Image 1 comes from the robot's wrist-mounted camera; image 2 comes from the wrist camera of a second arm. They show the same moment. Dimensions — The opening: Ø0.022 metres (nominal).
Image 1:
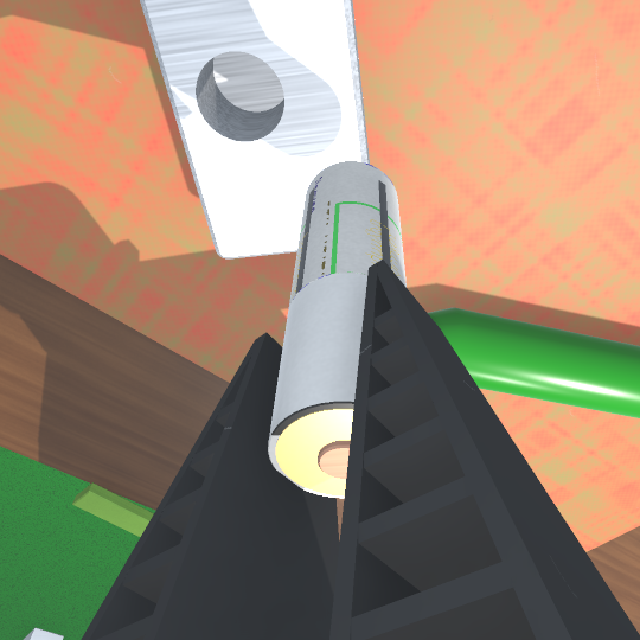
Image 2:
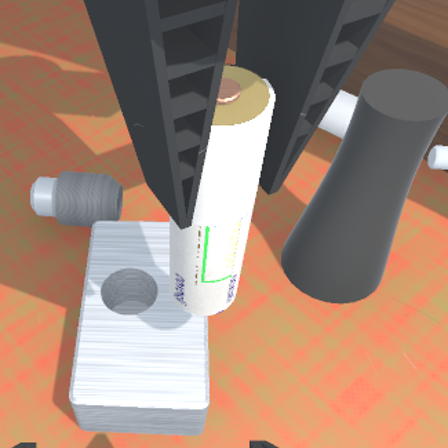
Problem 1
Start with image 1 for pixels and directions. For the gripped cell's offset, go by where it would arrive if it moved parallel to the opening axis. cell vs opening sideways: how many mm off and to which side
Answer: 30.5 mm, right

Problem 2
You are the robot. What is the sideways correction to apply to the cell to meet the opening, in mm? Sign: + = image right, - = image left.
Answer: -30.5 mm

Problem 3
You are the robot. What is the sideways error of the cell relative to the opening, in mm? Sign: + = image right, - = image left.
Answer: +30.5 mm

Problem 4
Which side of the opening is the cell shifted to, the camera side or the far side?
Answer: The far side, 7.3 mm.

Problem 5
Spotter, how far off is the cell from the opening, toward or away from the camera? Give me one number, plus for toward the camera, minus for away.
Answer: -7.3 mm

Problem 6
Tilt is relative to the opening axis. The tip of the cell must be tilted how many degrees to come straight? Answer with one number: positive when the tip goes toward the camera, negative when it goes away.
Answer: -2°

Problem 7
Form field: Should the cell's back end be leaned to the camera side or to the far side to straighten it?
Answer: The back end should be leaned 2° to the camera side.

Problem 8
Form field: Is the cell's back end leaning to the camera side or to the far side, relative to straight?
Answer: The back end leans 2° to the far side.
